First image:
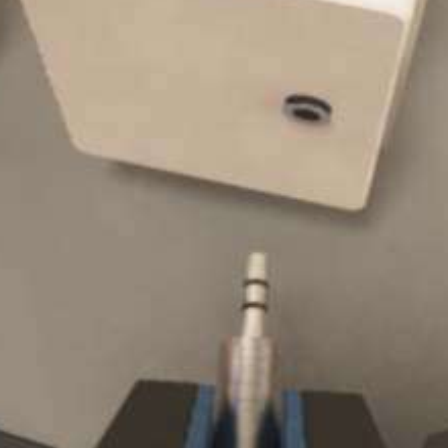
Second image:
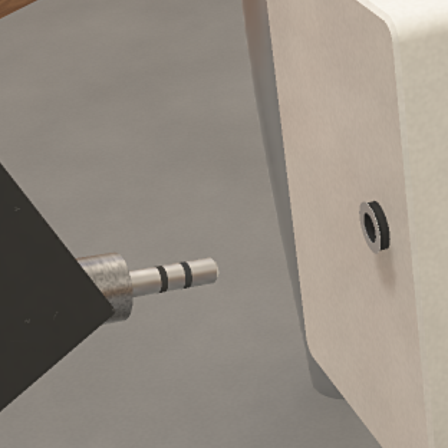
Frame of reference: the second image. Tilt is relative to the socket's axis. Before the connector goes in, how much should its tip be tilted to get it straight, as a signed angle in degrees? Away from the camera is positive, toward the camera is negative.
-13°
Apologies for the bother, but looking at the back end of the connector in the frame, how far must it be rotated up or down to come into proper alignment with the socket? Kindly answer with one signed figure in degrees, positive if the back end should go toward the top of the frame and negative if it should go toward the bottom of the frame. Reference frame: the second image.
-5°
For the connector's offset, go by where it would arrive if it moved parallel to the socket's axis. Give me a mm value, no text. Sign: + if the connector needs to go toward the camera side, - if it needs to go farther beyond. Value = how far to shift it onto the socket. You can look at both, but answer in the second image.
2.4
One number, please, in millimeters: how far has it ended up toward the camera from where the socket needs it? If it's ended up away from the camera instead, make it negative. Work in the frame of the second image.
-2.4 mm
